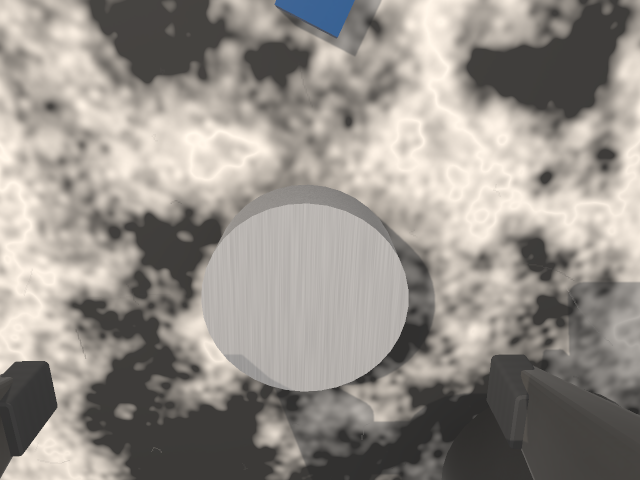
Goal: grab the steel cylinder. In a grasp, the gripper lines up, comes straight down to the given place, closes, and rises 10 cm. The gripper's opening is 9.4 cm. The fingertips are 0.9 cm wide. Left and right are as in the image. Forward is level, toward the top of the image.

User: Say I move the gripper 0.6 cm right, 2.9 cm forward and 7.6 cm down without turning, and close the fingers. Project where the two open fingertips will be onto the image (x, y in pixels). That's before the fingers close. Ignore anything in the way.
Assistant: (165, 176) and (445, 173)

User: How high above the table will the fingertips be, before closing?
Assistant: 0.6 cm

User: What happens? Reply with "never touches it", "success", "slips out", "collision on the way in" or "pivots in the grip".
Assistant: slips out

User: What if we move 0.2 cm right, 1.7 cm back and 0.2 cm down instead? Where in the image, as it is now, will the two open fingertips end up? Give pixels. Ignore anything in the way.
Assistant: (77, 443) and (484, 437)
